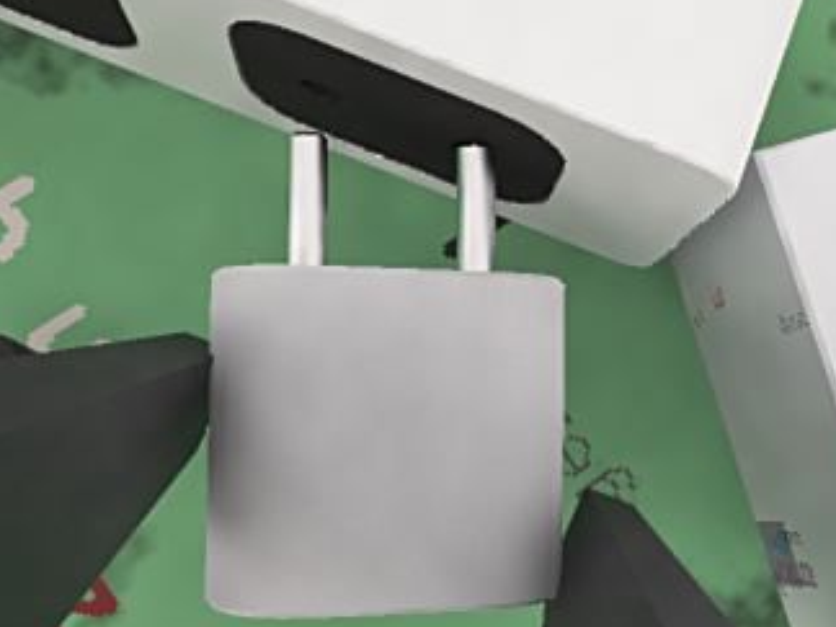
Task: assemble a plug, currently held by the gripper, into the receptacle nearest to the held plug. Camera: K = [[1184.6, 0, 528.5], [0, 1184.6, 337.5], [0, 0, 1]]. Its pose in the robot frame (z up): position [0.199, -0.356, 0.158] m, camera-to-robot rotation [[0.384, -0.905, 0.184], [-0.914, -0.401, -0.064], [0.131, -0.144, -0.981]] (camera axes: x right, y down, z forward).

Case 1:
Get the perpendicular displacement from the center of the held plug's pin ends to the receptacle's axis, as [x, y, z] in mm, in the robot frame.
[-0.1, 1.1, -6.6]
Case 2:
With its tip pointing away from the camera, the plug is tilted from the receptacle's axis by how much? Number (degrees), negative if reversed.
-5
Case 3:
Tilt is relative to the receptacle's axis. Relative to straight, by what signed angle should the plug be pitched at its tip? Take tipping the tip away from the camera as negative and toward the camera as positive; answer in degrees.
-5°
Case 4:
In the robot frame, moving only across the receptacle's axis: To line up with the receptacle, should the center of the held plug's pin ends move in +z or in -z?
-z
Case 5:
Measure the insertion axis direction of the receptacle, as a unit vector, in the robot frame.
[1.00, 0.05, 0.00]
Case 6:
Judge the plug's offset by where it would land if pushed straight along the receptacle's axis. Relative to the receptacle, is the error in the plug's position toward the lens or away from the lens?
Toward the lens
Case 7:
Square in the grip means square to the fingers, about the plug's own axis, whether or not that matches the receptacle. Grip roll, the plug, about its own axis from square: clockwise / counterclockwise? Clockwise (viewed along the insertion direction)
Clockwise
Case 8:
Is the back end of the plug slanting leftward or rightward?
It slants rightward.
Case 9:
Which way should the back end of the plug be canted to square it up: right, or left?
It should be canted left.
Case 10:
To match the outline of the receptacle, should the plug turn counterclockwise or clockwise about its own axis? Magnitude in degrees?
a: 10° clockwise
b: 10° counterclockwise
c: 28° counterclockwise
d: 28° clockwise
b
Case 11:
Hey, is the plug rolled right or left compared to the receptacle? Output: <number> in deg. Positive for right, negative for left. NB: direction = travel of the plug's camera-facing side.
10
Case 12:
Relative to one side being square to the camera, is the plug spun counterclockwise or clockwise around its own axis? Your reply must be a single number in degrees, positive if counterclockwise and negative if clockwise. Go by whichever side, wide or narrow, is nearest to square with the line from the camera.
-10
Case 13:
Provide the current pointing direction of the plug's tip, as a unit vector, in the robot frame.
[0.91, 0.39, 0.11]
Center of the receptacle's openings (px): [396, 122]
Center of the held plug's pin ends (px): [394, 140]
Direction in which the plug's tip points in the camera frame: [0.01, -1.00, 0.04]
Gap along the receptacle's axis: 4 mm
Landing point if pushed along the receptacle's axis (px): [407, 107]
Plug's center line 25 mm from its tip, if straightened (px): [310, 346]
